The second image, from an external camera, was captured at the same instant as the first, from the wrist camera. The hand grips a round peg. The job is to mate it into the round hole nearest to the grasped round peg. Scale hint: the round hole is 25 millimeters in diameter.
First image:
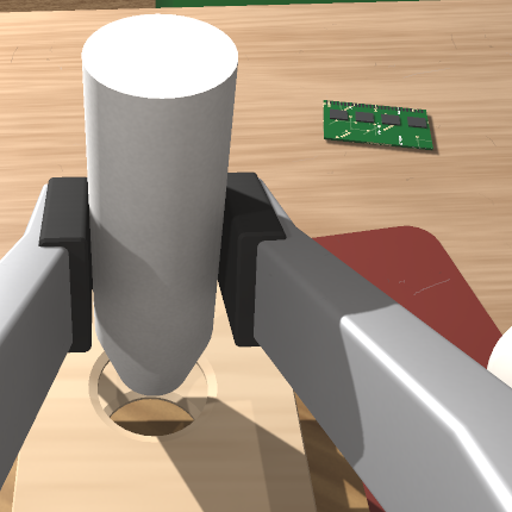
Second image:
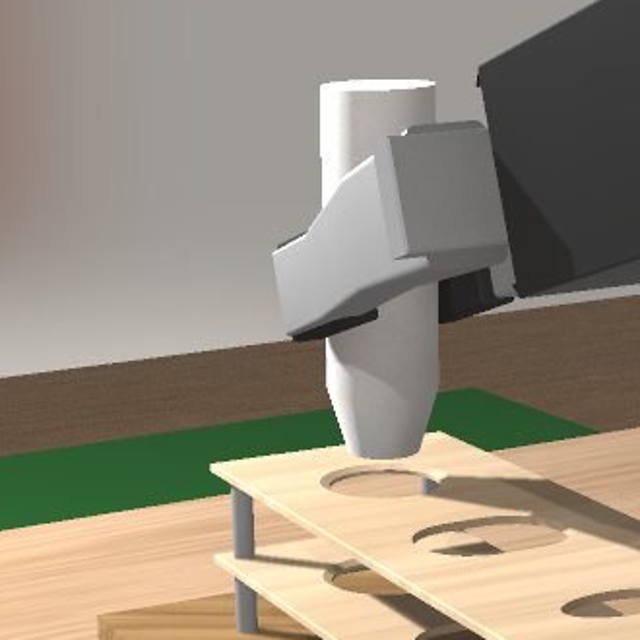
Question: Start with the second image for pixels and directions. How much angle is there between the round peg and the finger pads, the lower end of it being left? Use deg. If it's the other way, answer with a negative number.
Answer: 0
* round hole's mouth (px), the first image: (152, 384)
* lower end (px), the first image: (152, 365)
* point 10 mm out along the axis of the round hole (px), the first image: (153, 356)
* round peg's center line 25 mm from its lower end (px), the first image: (154, 289)
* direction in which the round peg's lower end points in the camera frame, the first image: [0.00, 0.78, 0.63]
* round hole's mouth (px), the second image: (385, 480)
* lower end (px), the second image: (384, 450)
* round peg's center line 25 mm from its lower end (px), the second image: (382, 340)
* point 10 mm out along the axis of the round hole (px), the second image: (384, 436)
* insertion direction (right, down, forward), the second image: [0.04, 0.98, 0.21]
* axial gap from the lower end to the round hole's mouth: 7 mm
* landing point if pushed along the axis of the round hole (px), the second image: (384, 480)
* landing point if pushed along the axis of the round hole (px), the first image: (152, 384)
